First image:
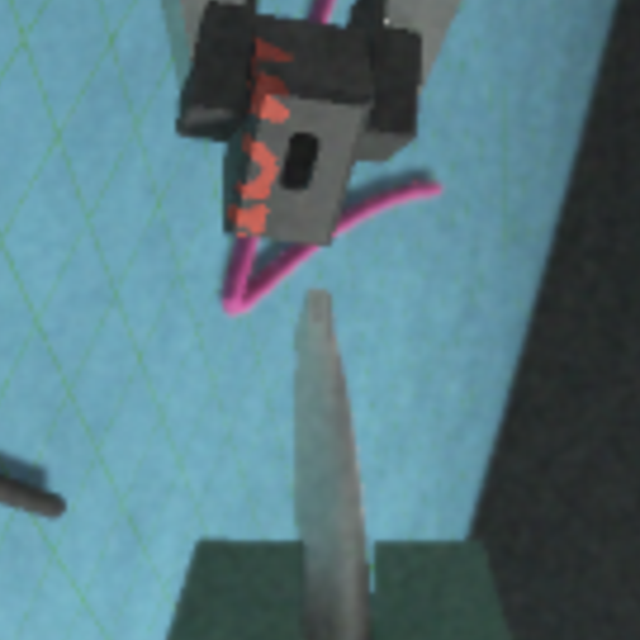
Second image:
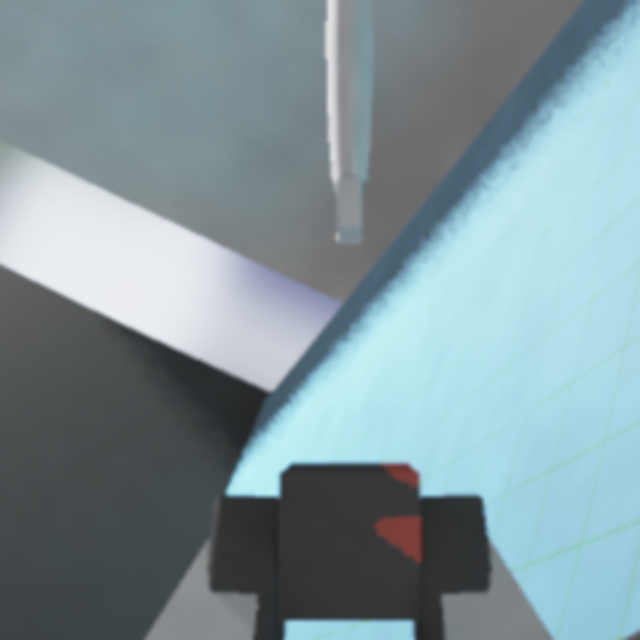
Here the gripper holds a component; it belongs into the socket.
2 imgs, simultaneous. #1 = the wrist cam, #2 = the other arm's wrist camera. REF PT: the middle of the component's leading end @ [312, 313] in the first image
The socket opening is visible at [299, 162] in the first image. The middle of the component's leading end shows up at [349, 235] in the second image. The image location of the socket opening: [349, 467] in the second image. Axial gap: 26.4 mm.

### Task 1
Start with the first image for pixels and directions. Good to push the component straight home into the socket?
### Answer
Yes. It's lined up and straight, so guide it straight in.
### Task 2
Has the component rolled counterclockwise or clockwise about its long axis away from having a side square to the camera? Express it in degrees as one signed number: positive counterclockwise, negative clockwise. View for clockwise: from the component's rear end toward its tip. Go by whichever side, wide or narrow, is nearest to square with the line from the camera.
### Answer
-15
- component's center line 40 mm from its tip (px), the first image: [337, 627]
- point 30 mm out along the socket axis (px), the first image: [313, 336]
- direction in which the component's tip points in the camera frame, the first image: [-0.07, -0.68, 0.73]
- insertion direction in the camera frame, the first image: [-0.07, -0.68, 0.73]
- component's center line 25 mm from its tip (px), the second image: [350, 38]
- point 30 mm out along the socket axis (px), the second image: [349, 205]
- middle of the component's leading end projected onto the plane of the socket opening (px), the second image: [349, 467]
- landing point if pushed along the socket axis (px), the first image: [299, 162]
